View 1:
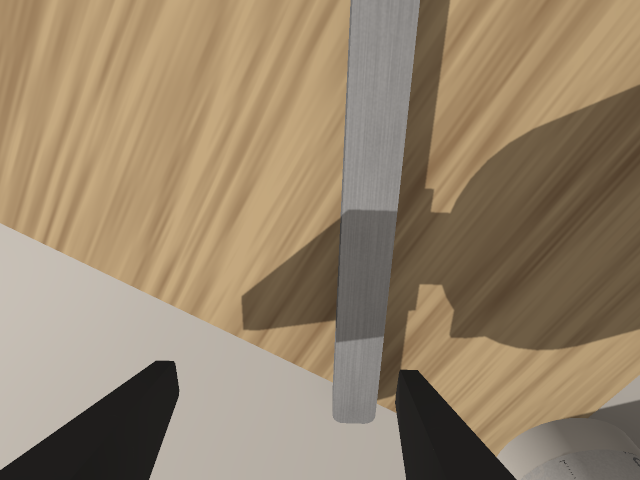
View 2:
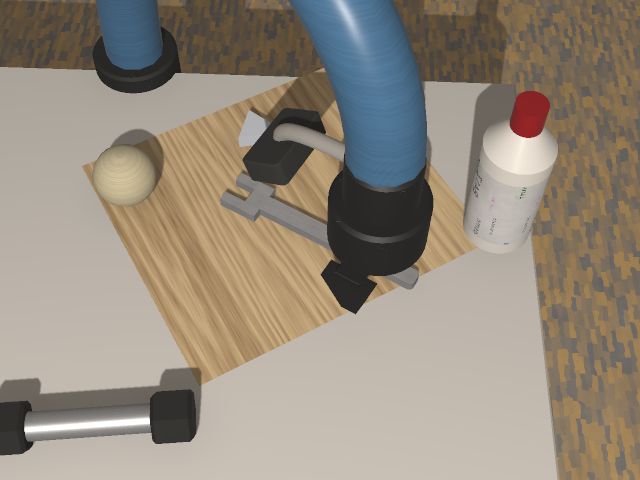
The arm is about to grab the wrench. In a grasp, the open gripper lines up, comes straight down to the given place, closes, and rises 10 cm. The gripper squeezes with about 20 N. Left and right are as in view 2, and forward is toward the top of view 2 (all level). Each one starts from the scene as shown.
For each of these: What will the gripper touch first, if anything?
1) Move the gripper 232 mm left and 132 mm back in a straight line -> The dumbbell
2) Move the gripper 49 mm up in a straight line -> Nothing
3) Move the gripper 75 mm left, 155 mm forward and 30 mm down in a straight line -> The wrench
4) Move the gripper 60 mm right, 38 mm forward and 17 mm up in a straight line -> The bottle
